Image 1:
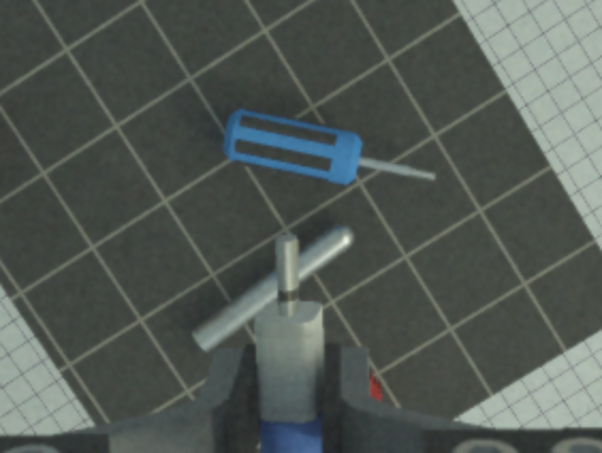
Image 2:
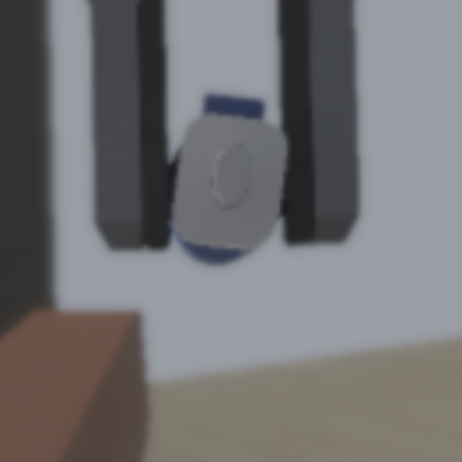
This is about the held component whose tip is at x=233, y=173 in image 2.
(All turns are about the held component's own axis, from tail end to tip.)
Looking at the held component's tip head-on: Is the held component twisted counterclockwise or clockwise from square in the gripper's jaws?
clockwise
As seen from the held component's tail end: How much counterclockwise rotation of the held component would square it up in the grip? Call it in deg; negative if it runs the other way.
-9
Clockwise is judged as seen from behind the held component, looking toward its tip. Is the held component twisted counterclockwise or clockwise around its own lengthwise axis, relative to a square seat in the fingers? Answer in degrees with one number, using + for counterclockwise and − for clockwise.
9
